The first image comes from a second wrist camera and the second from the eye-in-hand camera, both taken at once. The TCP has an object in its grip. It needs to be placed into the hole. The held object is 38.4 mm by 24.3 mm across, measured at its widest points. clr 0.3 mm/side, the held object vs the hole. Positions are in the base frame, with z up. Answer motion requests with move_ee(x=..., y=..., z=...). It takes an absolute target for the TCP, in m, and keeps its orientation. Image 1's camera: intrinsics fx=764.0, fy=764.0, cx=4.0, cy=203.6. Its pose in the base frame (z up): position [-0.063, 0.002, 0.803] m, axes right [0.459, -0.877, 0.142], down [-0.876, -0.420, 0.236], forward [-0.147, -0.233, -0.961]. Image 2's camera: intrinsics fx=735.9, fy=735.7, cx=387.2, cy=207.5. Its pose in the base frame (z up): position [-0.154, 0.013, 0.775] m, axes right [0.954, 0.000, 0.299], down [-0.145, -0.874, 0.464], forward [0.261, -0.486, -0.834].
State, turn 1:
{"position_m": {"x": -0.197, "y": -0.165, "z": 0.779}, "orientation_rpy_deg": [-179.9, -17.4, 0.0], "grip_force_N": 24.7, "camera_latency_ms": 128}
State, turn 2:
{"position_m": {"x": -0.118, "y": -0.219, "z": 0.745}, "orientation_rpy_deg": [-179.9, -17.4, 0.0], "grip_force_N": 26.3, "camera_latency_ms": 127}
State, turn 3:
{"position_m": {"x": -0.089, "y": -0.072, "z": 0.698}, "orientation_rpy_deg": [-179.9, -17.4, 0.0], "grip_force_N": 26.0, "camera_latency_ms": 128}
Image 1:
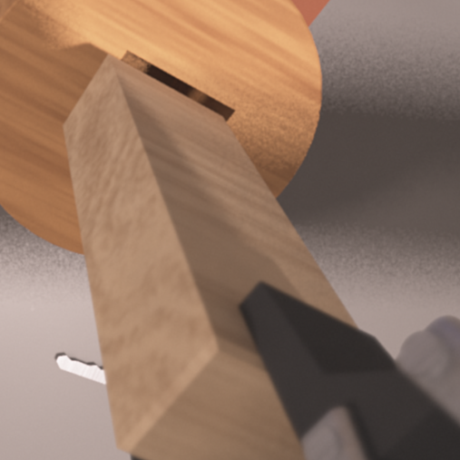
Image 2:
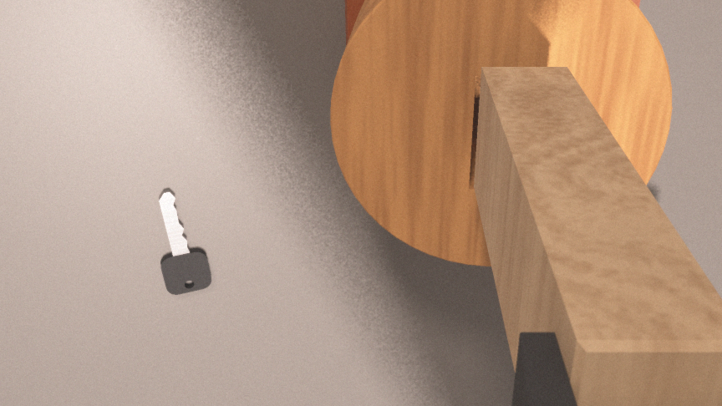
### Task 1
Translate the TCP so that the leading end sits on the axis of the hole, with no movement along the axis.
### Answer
move_ee(x=-0.089, y=-0.080, z=0.698)
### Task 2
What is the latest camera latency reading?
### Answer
128 ms
